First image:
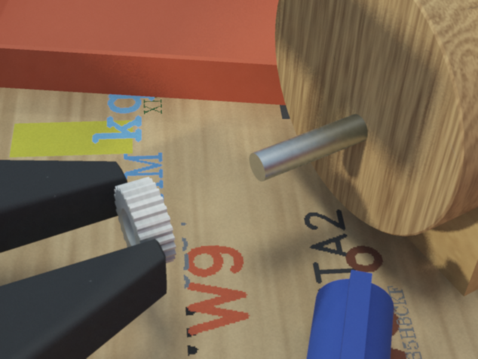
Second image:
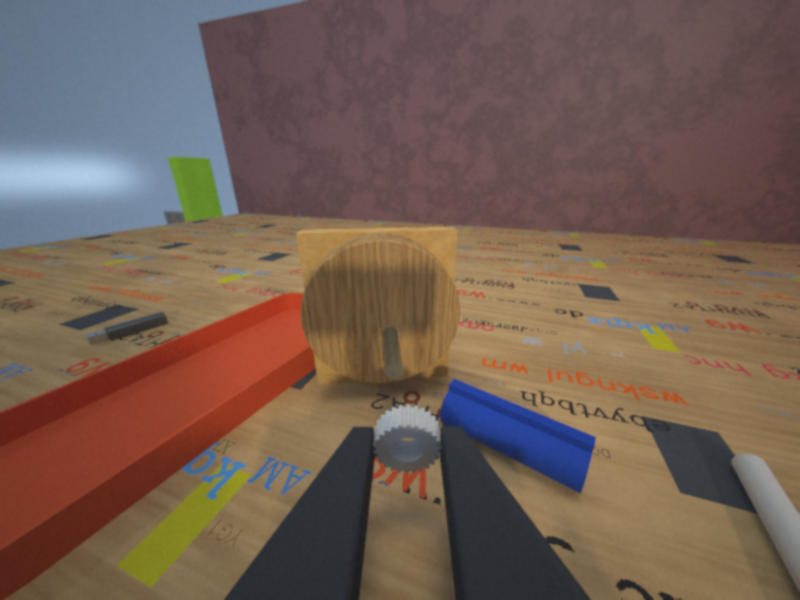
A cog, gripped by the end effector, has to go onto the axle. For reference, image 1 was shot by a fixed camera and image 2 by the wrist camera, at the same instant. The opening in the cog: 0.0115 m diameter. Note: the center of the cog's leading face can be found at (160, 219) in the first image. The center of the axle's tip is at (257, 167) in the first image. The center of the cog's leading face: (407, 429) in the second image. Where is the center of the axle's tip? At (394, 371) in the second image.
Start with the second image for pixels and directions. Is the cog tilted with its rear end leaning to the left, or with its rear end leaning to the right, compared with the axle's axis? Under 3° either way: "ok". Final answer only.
Left
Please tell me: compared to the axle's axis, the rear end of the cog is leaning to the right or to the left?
Left
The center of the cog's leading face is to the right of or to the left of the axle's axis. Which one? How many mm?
2.5 mm right
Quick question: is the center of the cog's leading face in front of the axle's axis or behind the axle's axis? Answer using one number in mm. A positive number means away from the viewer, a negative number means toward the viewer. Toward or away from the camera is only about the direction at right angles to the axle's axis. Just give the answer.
2.5
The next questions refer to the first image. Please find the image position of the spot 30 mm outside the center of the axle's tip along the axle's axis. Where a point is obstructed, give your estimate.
(163, 203)
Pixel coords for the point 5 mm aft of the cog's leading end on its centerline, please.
(142, 224)
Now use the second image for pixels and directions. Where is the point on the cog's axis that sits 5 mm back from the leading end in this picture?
(407, 440)
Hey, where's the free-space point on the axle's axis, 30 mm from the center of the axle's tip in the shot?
(399, 420)
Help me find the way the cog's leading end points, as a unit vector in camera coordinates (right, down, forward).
[0.00, -0.40, 0.92]
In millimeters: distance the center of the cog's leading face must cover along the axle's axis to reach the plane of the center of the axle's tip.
32.5 mm
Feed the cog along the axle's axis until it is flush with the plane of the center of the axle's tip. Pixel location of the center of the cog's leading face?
(400, 375)
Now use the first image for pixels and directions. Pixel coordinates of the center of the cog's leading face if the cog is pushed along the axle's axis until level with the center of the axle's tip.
(261, 178)
